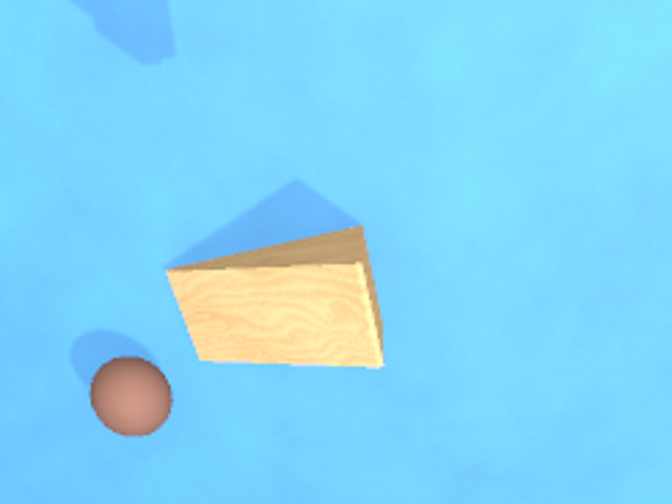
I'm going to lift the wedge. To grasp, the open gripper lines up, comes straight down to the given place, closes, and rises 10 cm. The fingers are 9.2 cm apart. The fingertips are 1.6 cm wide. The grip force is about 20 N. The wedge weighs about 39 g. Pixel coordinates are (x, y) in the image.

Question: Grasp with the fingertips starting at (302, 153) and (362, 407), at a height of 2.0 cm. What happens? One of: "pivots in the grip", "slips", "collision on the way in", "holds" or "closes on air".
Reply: holds
